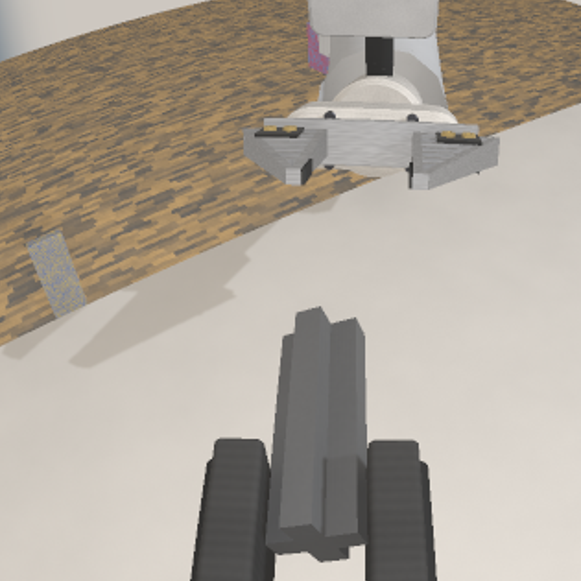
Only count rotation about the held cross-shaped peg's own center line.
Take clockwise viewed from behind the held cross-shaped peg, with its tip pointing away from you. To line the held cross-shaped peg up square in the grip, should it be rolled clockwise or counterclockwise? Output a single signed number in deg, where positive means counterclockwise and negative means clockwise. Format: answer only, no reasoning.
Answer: -20
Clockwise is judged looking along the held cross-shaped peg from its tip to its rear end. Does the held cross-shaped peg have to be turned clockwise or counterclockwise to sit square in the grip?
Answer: counterclockwise
